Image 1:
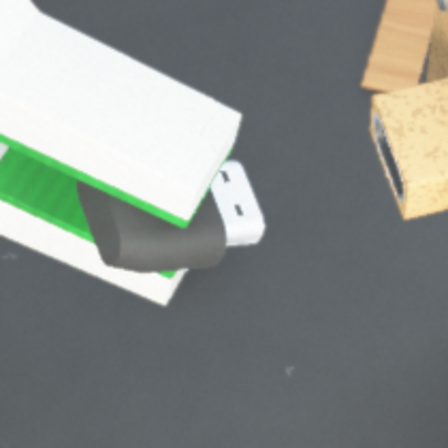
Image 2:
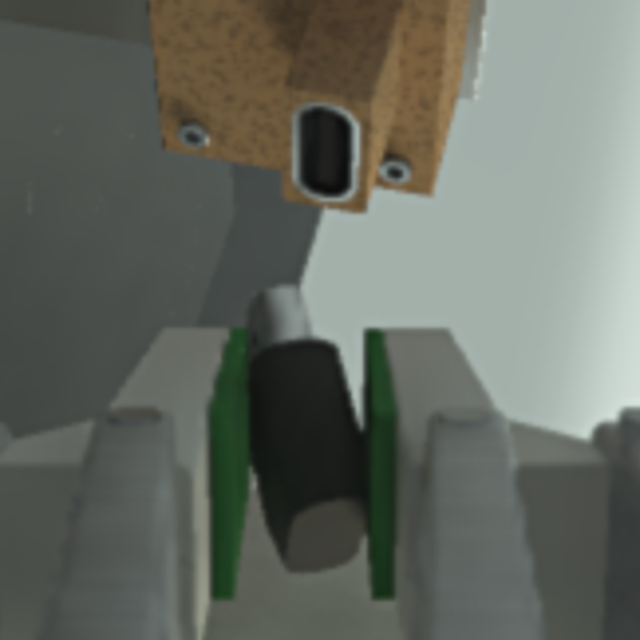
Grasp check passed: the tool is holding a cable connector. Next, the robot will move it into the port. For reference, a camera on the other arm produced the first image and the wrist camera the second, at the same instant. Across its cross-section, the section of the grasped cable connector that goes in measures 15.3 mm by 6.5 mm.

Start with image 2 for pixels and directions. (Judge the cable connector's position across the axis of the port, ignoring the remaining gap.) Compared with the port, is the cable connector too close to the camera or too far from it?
Too far
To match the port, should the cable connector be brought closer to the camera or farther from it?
Closer
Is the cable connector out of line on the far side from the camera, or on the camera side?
On the far side from the camera, 1.7 mm.
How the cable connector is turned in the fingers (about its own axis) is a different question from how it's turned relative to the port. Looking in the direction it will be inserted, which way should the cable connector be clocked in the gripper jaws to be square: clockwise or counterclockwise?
Counterclockwise
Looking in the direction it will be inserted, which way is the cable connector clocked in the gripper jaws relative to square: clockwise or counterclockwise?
Clockwise
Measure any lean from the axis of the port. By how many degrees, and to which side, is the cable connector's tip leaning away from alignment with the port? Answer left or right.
27 degrees, left
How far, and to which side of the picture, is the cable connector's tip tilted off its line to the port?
27° to the left
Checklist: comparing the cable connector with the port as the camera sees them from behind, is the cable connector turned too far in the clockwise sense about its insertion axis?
Yes
